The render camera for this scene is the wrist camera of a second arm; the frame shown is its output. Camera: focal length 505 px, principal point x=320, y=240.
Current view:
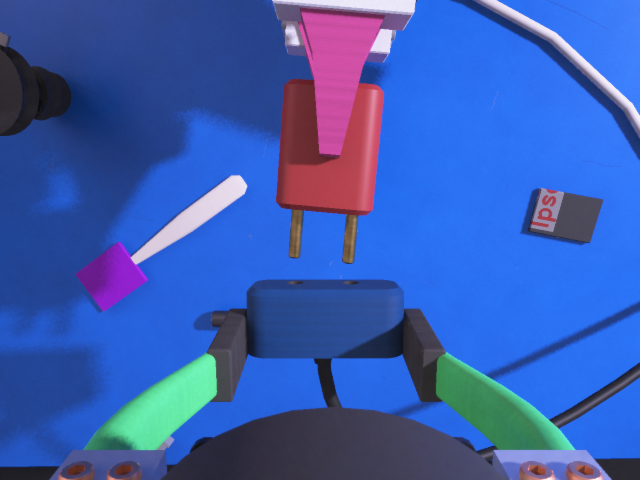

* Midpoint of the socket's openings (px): x=322, y=282
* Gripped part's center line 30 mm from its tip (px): x=328, y=174
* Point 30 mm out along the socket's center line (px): x=323, y=194
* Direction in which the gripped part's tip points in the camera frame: [-0.08, 0.99, 0.15]

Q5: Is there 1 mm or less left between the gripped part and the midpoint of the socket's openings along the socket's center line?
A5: No
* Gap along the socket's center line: 6.9 mm
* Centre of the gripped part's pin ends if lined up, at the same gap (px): x=322, y=262
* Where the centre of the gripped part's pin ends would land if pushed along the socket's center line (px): x=320, y=279
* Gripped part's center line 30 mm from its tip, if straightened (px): x=321, y=174

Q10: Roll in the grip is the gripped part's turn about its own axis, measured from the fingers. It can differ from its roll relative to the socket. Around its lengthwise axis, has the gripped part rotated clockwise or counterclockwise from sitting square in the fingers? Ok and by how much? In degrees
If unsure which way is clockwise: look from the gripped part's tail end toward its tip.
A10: Clockwise, 6°

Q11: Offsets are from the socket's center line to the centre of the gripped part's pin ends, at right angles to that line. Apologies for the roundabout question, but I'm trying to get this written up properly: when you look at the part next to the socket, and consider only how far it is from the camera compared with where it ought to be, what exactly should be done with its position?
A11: Move it closer to the camera

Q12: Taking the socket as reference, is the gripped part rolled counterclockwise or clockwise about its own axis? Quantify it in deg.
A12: Clockwise, 6°

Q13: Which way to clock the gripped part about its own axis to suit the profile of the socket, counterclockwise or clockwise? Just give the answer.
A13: Counterclockwise

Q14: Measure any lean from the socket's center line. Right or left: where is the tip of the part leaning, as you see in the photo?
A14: left

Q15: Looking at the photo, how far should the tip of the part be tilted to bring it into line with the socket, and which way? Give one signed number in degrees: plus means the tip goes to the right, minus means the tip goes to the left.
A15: 5°
